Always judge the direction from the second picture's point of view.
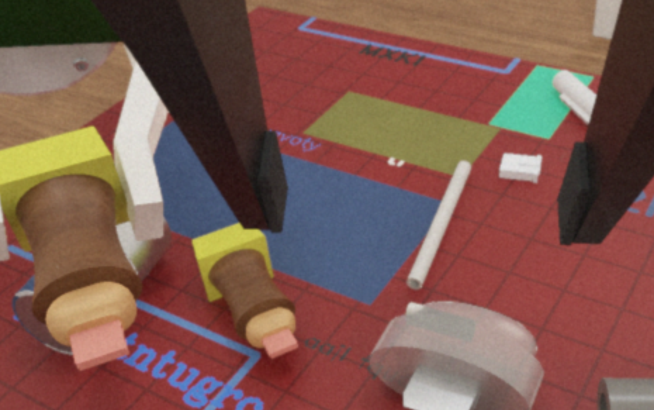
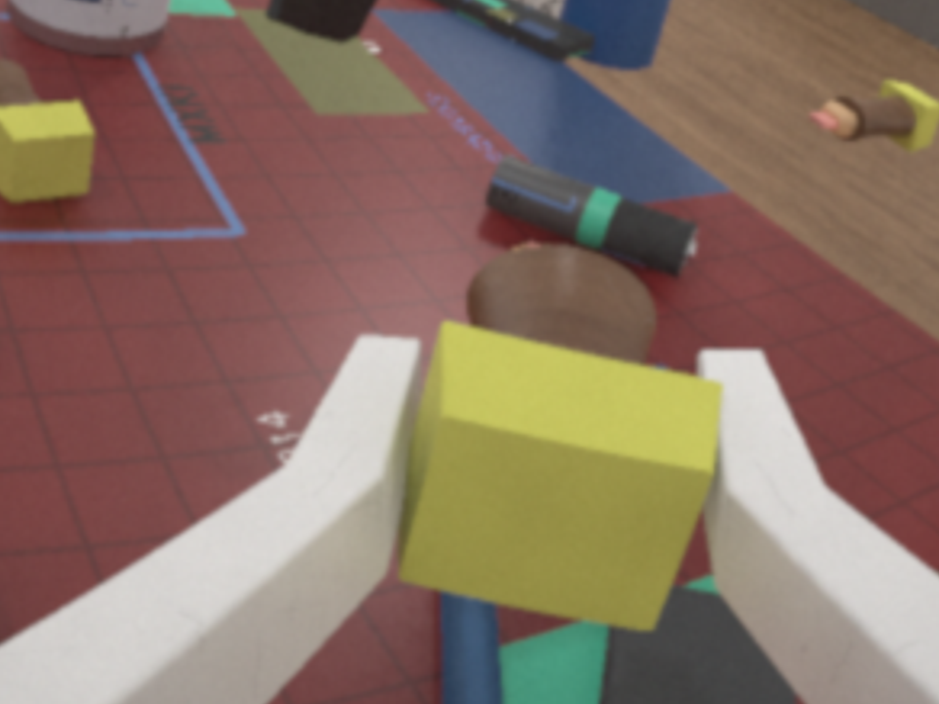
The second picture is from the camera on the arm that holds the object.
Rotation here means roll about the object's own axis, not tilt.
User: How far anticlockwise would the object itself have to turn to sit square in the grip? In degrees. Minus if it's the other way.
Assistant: 12
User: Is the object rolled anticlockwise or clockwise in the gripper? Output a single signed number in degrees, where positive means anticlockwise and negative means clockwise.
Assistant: -12
